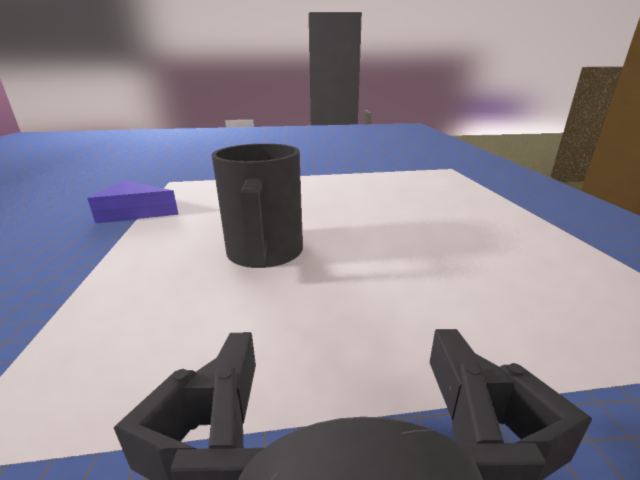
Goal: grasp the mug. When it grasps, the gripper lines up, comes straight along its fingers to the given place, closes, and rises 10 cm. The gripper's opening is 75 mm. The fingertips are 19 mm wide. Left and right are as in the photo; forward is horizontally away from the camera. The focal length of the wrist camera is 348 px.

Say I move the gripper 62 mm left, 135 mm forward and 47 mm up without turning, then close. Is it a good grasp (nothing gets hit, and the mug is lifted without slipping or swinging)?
No

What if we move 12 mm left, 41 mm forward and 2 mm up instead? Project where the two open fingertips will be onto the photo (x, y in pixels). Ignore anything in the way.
[243, 289] and [386, 287]

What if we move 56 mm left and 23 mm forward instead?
[146, 315] and [302, 313]

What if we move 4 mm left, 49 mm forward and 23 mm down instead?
[264, 318] and [394, 316]

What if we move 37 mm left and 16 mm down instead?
[174, 378] and [343, 375]

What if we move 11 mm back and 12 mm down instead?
[252, 391] and [435, 388]

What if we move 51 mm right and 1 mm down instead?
[376, 350] and [553, 347]

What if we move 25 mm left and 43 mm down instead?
[210, 417] and [368, 415]
